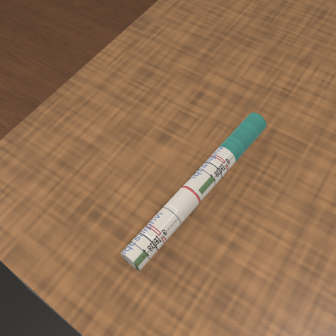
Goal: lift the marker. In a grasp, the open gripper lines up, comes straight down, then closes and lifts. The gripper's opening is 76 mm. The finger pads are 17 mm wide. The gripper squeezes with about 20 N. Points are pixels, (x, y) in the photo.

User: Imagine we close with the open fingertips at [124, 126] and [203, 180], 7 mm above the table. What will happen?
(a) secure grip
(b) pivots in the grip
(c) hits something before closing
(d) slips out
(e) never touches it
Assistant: c
